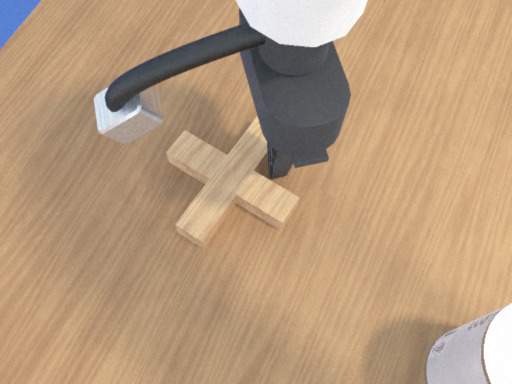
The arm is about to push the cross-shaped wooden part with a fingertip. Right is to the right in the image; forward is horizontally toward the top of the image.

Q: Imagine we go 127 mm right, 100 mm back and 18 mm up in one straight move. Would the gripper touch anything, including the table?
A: No
